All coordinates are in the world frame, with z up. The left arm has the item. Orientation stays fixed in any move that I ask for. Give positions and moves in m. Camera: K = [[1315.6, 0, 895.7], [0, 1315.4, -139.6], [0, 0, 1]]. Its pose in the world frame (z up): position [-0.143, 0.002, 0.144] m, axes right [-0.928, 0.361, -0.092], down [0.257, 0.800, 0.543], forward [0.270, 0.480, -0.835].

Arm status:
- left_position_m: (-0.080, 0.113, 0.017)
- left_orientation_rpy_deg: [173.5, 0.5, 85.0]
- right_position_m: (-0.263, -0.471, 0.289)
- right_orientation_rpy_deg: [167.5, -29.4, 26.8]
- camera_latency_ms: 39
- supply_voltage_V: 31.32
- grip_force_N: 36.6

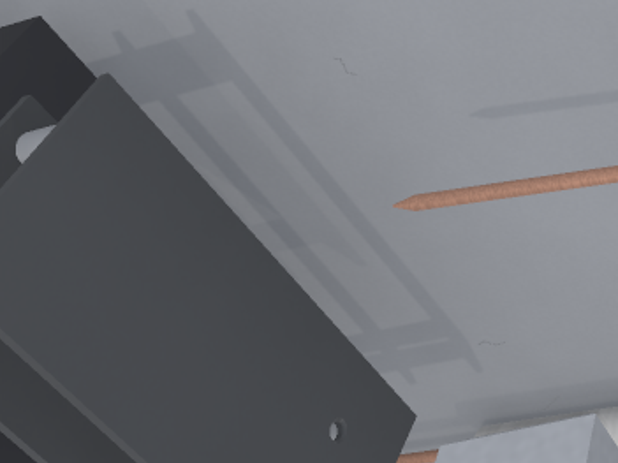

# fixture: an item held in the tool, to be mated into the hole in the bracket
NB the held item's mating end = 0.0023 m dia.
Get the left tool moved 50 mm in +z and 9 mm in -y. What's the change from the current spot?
(0.000, -0.009, 0.050)
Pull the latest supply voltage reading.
31.32 V
